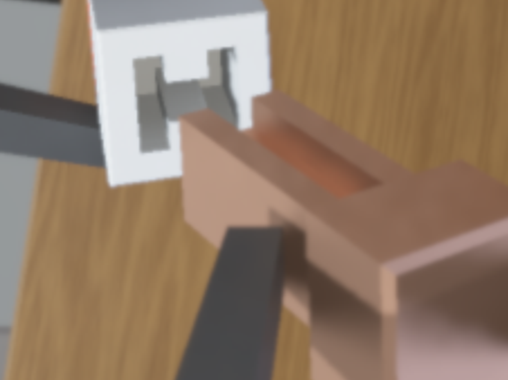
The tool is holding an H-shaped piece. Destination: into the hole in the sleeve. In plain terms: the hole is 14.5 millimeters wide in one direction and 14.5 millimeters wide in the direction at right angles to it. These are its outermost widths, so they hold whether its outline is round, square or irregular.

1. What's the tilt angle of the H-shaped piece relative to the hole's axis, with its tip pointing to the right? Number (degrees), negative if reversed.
-19.3

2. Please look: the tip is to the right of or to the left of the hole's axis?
right

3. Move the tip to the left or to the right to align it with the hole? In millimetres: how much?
left, 3 mm
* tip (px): (231, 153)
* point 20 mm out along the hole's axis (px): (208, 163)
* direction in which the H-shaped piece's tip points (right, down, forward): [-0.58, -0.22, 0.79]
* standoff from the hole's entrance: 19 mm
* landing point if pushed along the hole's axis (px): (211, 96)
